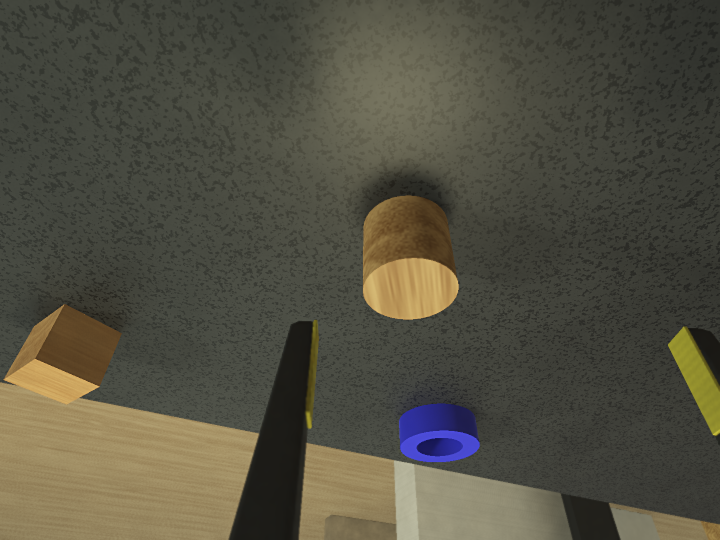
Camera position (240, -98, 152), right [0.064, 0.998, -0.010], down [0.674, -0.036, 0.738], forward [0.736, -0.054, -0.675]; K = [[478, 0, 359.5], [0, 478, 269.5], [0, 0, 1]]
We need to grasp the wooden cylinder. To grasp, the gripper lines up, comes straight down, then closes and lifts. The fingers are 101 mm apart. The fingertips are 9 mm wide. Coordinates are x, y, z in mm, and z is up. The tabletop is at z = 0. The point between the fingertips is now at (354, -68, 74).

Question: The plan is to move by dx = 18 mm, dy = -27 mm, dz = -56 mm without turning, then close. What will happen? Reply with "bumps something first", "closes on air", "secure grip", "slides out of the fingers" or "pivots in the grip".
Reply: secure grip

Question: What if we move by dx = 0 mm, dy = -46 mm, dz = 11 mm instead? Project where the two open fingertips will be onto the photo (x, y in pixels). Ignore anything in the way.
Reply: (146, 367) and (517, 373)

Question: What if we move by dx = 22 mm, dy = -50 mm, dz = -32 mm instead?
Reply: (196, 295) and (470, 300)

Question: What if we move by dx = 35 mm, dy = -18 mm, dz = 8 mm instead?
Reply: (274, 412) and (582, 417)

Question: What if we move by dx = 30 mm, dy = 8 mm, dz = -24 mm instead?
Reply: (354, 321) and (633, 326)

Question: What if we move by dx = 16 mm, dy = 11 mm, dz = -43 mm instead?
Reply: (361, 256) and (636, 261)

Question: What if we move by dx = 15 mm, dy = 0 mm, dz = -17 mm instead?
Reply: (327, 313) and (633, 318)

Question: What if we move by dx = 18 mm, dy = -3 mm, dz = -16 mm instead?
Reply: (319, 320) and (621, 325)
